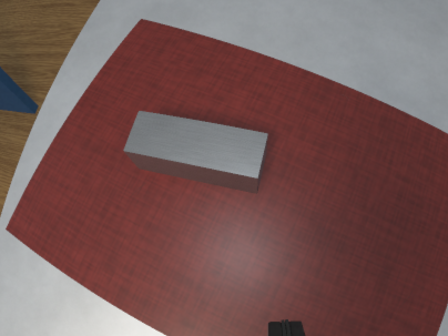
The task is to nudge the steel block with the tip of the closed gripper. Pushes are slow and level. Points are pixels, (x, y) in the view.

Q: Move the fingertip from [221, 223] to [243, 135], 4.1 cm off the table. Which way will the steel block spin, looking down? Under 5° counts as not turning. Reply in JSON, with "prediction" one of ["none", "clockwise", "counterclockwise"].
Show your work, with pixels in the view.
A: In the view, it goes mostly up.
The center of mass is at [197, 152]. Projected to the push's height, it's at [194, 143].
The push's line passes right of the center of mass.
Pushing up, right of the center of mass, turns it counterclockwise.
Answer: {"prediction": "counterclockwise"}
